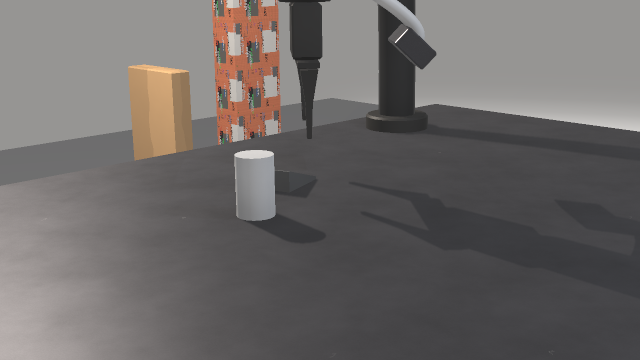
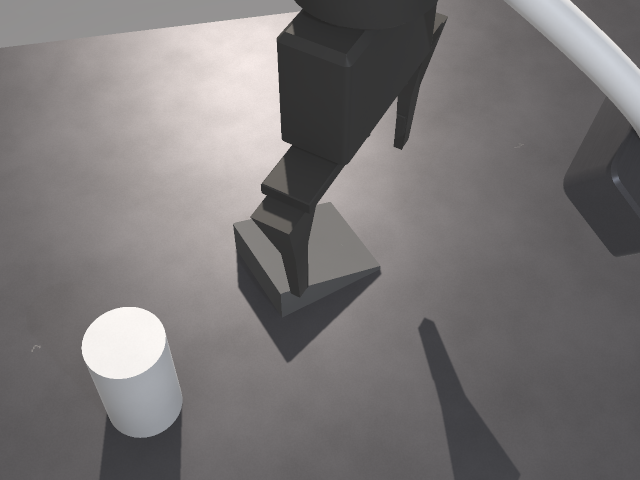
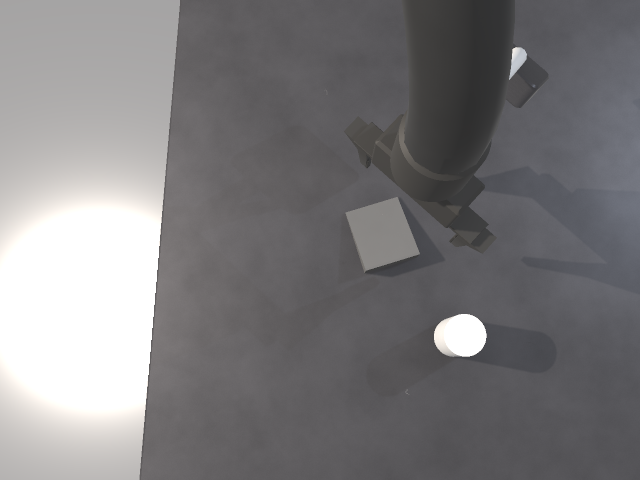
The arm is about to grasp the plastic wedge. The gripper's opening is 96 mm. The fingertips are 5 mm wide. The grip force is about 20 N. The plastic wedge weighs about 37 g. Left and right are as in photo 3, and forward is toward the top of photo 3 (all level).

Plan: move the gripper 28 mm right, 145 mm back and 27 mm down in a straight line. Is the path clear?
No
